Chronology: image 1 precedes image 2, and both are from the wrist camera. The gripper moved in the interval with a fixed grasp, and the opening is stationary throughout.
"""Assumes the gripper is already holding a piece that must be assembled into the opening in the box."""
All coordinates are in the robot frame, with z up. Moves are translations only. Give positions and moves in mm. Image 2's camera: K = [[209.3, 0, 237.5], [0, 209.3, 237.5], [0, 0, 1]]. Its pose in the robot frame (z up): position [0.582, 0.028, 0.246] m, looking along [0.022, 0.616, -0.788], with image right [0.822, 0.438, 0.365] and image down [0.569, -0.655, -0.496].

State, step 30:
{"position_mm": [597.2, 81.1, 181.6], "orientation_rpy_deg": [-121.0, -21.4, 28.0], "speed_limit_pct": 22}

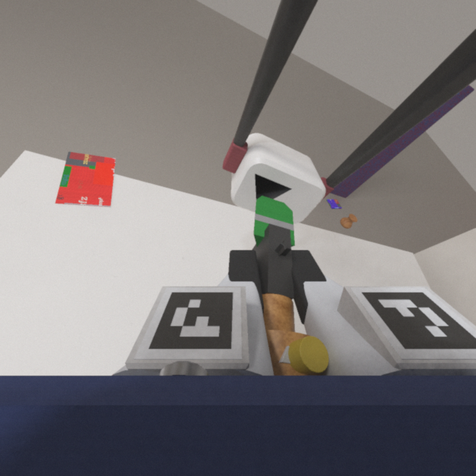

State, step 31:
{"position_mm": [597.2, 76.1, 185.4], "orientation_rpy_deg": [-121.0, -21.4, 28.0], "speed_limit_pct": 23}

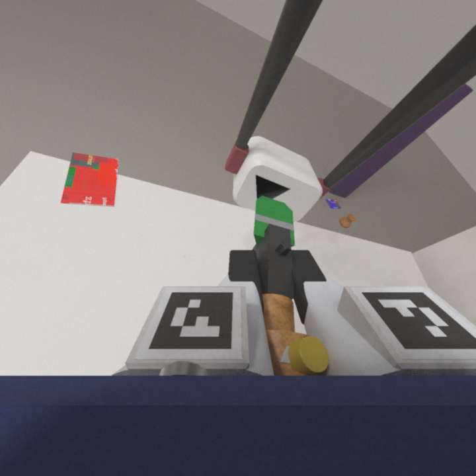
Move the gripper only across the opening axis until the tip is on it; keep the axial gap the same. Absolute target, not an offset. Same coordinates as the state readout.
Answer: [598.2, 76.2, 183.8]

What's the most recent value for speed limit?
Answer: 23%

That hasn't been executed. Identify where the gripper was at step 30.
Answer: [597.2, 81.1, 181.6]
